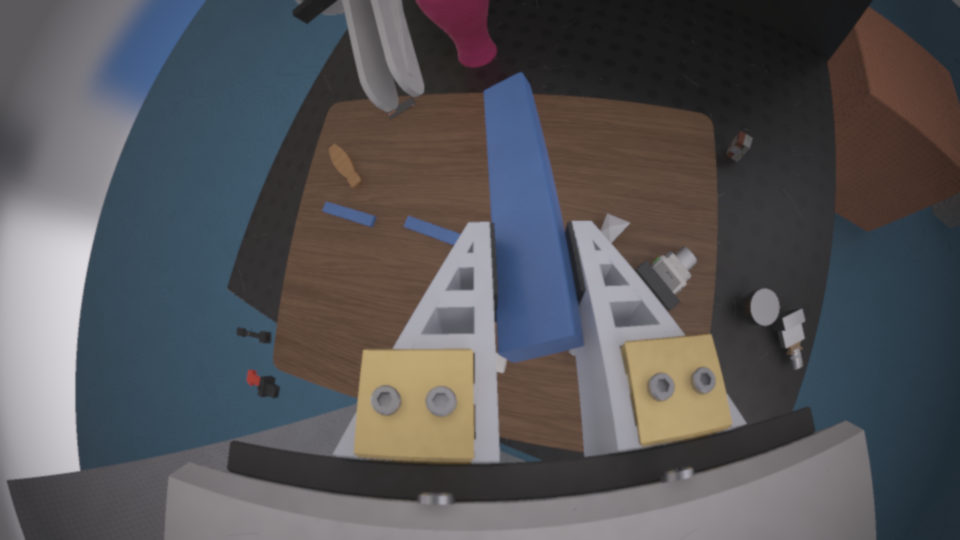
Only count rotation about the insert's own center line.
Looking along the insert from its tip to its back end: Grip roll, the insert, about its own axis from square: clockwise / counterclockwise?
Clockwise

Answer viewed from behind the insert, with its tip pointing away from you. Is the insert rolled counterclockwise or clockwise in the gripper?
Counterclockwise

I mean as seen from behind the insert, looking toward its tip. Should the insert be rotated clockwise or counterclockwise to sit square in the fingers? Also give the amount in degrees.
31° clockwise

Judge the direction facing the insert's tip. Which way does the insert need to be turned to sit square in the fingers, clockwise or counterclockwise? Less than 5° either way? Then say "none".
Counterclockwise
